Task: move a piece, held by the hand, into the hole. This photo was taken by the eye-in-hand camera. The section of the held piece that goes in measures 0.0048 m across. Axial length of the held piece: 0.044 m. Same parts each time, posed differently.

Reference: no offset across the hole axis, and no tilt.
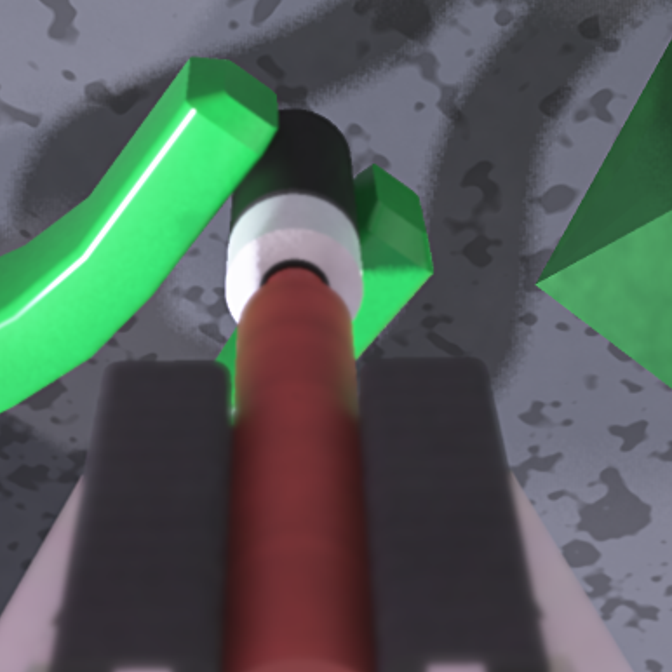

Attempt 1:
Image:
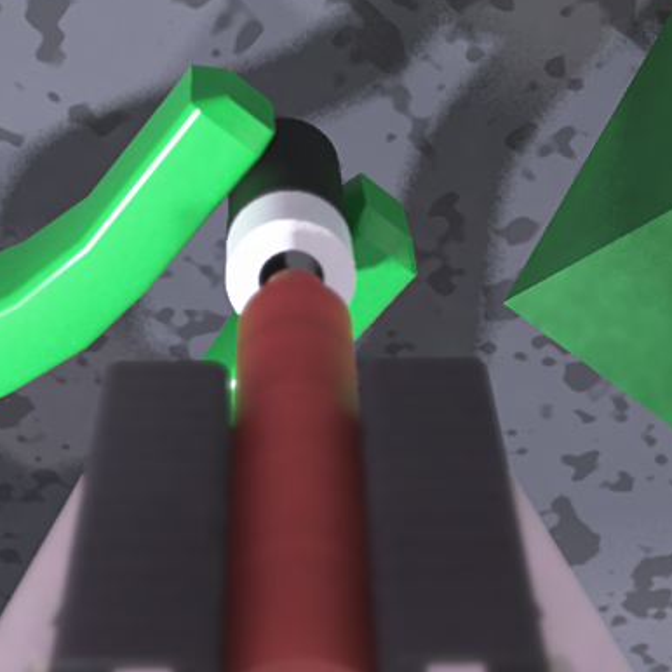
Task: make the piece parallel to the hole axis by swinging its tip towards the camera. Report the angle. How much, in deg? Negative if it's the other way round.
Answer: -2.3
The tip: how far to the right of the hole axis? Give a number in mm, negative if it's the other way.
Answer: 0.2
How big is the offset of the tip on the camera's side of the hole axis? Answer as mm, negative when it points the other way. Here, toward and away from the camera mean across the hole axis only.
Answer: 2.3
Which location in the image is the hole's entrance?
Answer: [291, 280]
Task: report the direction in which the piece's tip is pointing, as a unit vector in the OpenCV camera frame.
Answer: [-0.02, -0.57, 0.82]

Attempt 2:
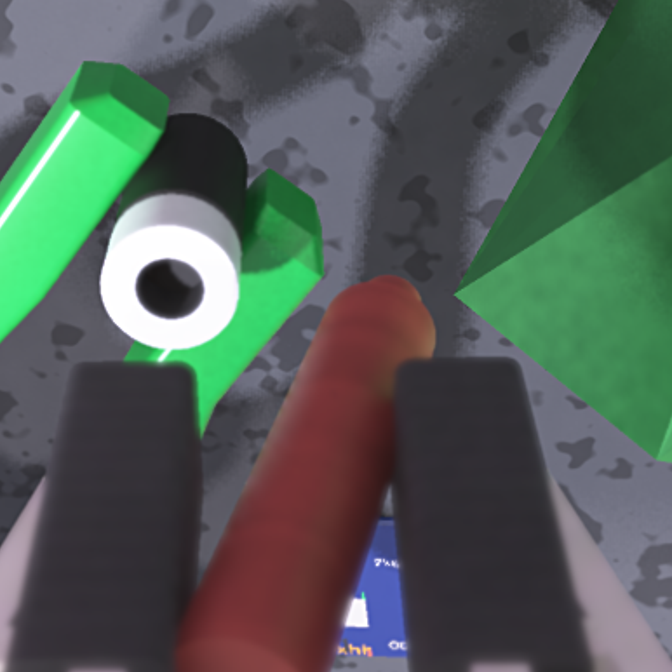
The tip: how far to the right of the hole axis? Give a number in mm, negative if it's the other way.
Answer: 16.8
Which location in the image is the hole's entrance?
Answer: [169, 289]
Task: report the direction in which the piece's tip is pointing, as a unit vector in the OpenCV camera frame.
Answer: [0.22, -0.54, 0.82]

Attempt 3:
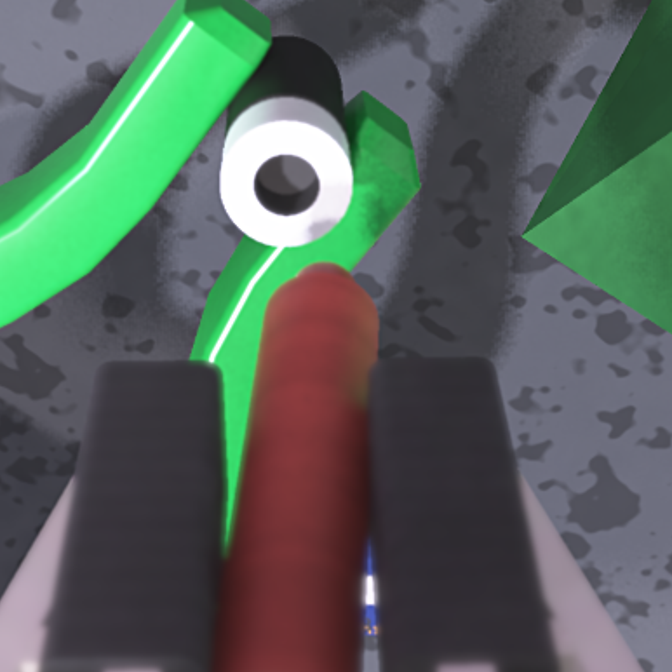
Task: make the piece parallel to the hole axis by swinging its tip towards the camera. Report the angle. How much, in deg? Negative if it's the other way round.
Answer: -5.1
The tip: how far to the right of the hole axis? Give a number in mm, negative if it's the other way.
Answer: 2.7
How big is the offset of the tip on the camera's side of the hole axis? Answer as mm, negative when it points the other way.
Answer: -4.4
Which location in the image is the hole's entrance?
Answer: [286, 185]
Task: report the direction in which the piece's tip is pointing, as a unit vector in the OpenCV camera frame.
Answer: [0.06, -0.60, 0.80]

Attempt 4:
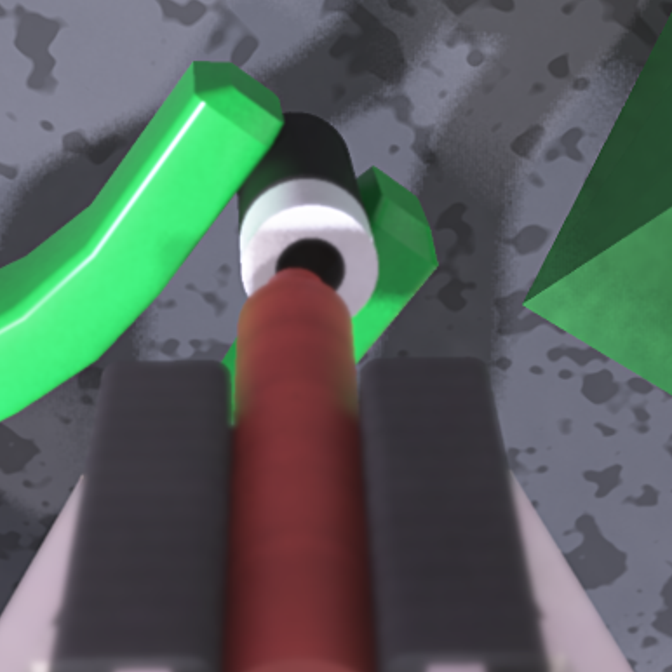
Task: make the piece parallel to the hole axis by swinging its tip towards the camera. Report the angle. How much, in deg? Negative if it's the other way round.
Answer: -4.3
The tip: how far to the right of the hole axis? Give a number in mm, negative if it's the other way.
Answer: -1.5
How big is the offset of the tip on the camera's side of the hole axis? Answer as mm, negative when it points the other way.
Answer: -0.8
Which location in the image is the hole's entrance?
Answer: [310, 270]
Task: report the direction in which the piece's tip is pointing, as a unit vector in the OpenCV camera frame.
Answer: [-0.02, -0.57, 0.82]

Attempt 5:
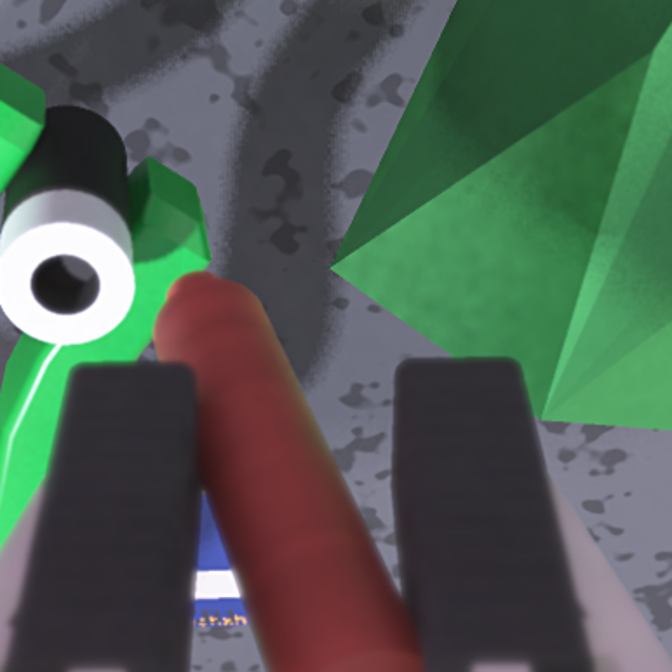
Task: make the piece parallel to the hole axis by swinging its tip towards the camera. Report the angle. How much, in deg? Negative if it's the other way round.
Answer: -0.1
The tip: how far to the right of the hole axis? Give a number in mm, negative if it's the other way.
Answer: 9.8
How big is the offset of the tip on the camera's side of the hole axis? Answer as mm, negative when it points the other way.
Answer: 0.7
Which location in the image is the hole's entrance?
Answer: [65, 285]
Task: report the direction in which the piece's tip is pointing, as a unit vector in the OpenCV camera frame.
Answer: [-0.26, -0.56, 0.79]

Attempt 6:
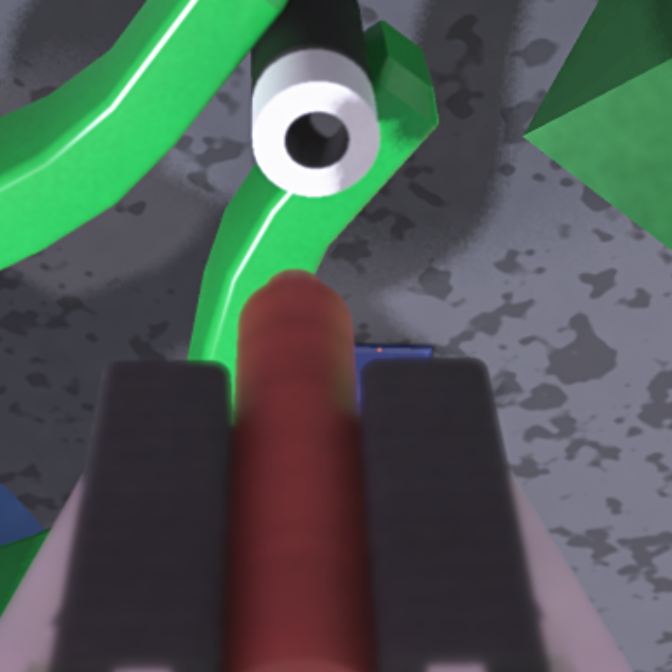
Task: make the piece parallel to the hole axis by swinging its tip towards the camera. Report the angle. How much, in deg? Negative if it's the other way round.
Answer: 5.7
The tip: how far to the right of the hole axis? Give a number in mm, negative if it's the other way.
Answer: -2.7
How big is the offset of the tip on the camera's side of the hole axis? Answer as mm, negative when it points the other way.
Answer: -4.0
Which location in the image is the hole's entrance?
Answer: [316, 140]
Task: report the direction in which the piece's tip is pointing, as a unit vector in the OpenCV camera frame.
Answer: [-0.02, -0.57, 0.82]

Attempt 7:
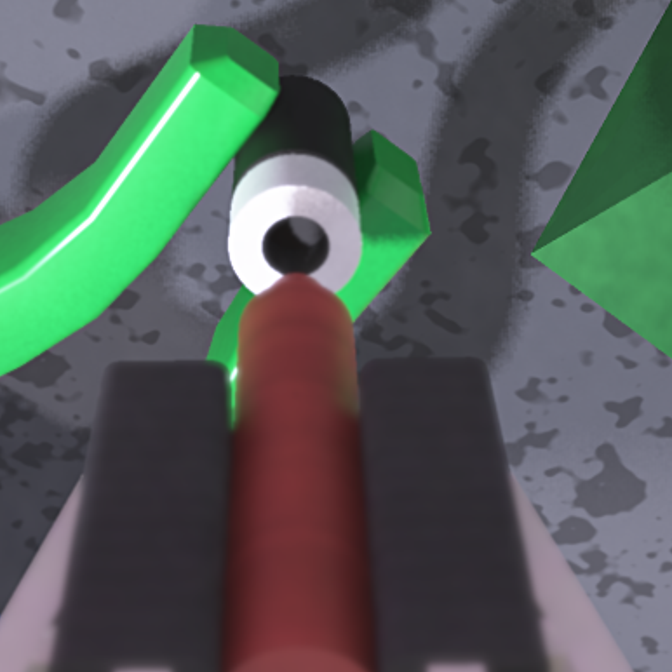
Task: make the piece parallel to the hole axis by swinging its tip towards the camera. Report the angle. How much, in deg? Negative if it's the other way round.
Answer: 1.4
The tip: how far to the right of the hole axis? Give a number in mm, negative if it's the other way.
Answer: 0.0
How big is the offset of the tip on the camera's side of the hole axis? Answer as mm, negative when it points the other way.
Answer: -1.4
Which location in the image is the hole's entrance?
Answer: [295, 246]
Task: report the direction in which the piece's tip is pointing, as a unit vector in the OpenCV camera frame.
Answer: [-0.02, -0.55, 0.84]
